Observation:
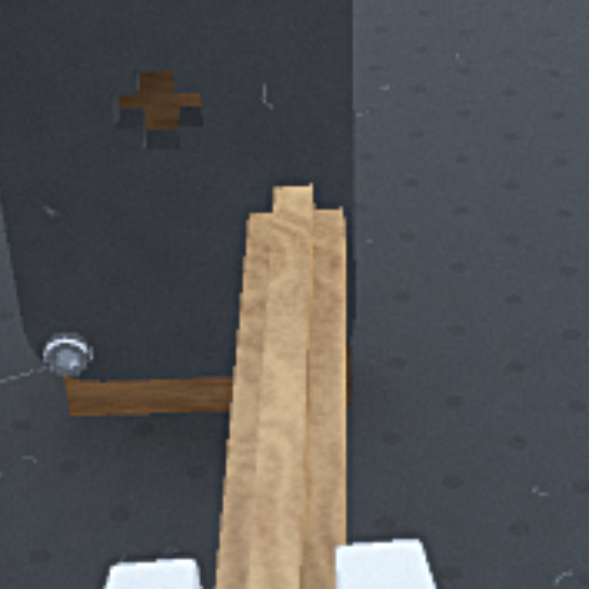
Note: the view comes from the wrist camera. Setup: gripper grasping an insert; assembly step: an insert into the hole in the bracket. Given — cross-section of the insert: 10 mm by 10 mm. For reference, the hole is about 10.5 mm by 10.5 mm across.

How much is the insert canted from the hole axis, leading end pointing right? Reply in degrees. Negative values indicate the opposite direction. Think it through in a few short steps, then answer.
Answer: Leading end at (297, 227)
50 mm back along its center line: (283, 553)
If it were straight, that would be at (311, 553)
The difference has a component of 27.9 px left
At about 12.26 px/mm, that's 27.9 / 12.26 = 2.3 mm
Its tail end leans asin(2.3 / 50) = 3° that way, so its leading end points right
So: 3
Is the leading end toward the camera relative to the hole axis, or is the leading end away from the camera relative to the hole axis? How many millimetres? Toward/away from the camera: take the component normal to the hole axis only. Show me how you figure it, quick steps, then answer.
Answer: Leading end at (297, 227), hole at (158, 110)
Gap along the axis ≈ 27.8 mm
Pushed straight in, it lands at (292, 104)
Its miss has a component of 12.9 px toward the camera
Scale that way ≈ 7.49 px/mm
Offset = 12.9 / 7.49 = 1.7 mm
So: toward, 1.7 mm
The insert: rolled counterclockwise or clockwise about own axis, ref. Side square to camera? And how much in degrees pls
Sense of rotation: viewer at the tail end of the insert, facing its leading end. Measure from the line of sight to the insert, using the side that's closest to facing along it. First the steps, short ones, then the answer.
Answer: Across its leading end, its midline runs from (251, 229) to (344, 224)
Square to the camera, that would run from (250, 224) to (344, 229)
So it's rolled about 7° counterclockwise
So: counterclockwise, 7°
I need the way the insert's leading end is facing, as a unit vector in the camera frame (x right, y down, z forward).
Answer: [-0.01, -0.63, 0.78]
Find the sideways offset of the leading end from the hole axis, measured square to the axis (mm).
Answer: 16.2 mm
